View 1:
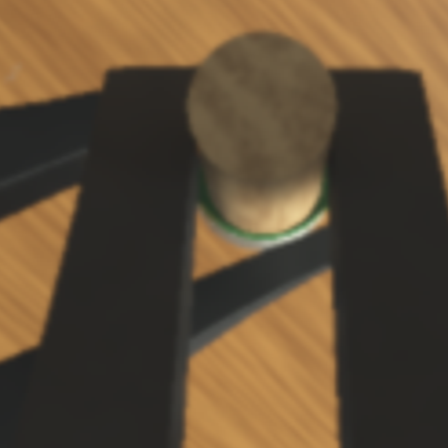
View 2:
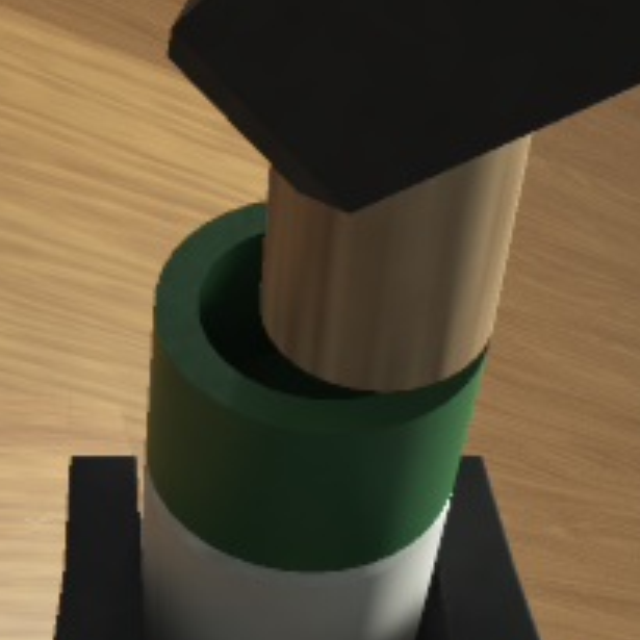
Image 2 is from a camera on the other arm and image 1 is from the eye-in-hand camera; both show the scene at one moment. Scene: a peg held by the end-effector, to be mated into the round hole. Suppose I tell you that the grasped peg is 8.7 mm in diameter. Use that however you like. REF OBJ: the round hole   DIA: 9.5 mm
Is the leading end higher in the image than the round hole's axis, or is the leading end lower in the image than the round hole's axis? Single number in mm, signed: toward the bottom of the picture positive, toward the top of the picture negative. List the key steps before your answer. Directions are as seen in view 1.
Leading end at (264, 174), round hole at (264, 147)
Gap along the axis ≈ 1.0 mm
Pushed straight in, it lands at (263, 175)
Its miss has a component of 27.7 px toward the bottom of the picture
Scale that way ≈ 13.44 px/mm
Offset = 27.7 / 13.44 = 2.1 mm
Answer: 2.1

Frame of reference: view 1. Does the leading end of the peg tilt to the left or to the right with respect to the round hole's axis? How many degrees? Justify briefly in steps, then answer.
Leading end at (264, 174)
30 mm back along its center line: (262, 112)
If it were straight, that would be at (271, 129)
The difference has a component of 9.2 px to the left
At about 16.62 px/mm, that's 9.2 / 16.62 = 0.6 mm
Its tail end leans asin(0.6 / 30) = 1° that way, so its leading end points to the right
Answer: right, 1°

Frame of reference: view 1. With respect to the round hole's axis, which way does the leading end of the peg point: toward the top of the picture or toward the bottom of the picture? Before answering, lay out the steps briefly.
Leading end at (264, 174)
30 mm back along its center line: (262, 112)
If it were straight, that would be at (271, 129)
The difference has a component of 16.5 px toward the top of the picture
At about 16.94 px/mm, that's 16.5 / 16.94 = 1.0 mm
Its tail end leans asin(1.0 / 30) = 2° that way, so its leading end points toward the bottom of the picture
Answer: down
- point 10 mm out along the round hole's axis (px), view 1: (267, 133)
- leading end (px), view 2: (376, 306)
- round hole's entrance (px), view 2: (321, 309)
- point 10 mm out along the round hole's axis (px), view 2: (354, 95)
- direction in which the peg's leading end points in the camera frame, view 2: [0.04, 0.59, 0.81]
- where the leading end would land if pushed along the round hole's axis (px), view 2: (373, 325)
